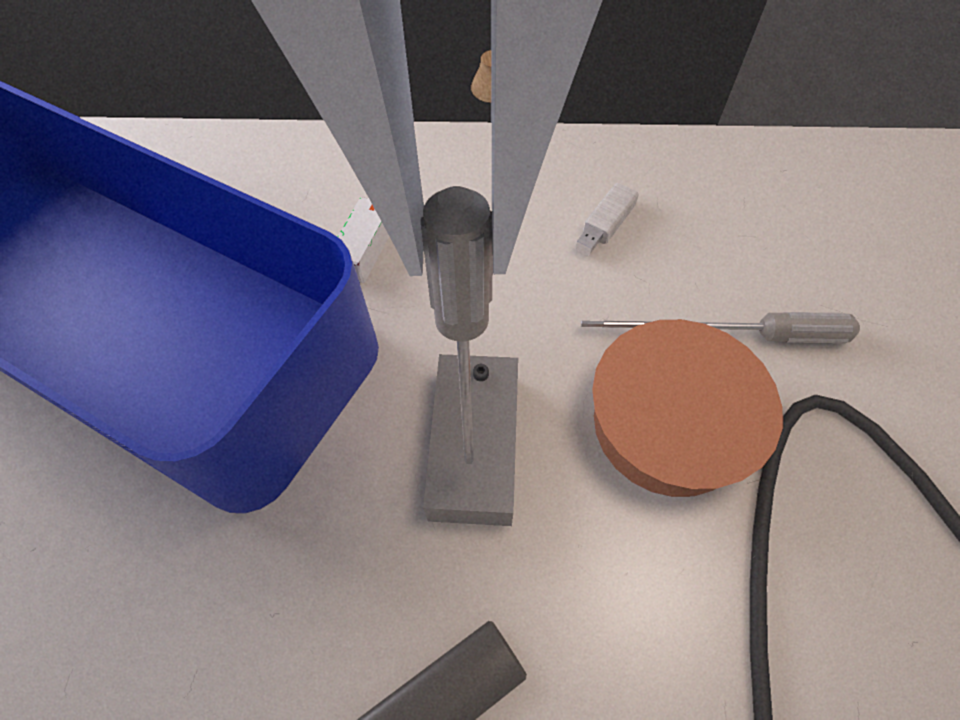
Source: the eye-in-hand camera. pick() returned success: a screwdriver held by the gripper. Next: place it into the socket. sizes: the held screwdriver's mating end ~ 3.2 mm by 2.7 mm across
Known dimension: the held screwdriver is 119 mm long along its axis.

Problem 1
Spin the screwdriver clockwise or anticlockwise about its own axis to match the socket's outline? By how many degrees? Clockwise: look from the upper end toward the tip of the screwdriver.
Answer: Hard to tell from this view: somewhere between 10 deg clockwise and 24 deg anticlockwise. I'd look again from closer, or from another side.
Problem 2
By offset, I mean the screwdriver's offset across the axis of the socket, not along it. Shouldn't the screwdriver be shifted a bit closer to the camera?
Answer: No
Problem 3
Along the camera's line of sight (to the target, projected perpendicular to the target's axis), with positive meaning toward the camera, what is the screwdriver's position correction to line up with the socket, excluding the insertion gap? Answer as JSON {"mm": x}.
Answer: {"mm": -41.7}
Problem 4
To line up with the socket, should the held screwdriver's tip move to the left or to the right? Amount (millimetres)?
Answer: right, 6.0 mm
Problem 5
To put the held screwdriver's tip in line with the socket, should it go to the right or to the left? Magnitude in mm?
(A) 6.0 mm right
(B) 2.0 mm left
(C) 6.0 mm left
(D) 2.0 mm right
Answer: A
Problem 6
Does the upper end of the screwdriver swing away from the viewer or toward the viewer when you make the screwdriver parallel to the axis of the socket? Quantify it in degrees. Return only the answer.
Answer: toward, 4 deg
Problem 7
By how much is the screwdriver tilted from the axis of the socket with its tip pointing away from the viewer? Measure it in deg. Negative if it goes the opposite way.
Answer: -4
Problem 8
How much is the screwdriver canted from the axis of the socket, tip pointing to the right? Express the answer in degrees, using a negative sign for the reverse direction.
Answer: -1
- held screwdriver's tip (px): (469, 460)
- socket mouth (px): (480, 370)
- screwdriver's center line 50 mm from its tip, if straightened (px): (463, 399)
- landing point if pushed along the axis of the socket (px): (470, 472)
